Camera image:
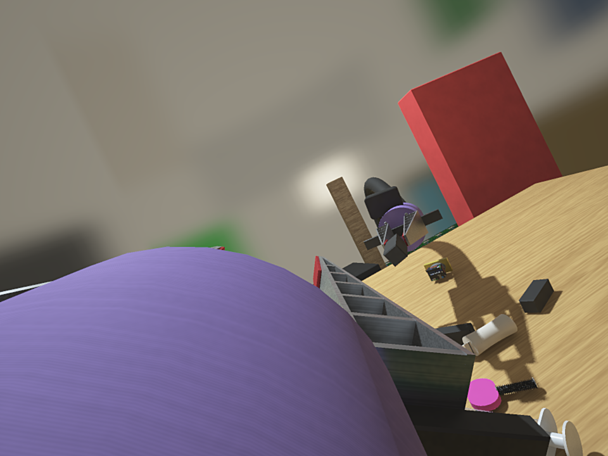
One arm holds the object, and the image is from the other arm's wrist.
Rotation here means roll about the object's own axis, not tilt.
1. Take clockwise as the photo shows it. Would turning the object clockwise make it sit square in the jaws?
yes

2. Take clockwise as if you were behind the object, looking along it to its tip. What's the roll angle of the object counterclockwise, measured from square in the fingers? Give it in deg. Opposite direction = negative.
-18

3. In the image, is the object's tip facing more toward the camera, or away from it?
toward
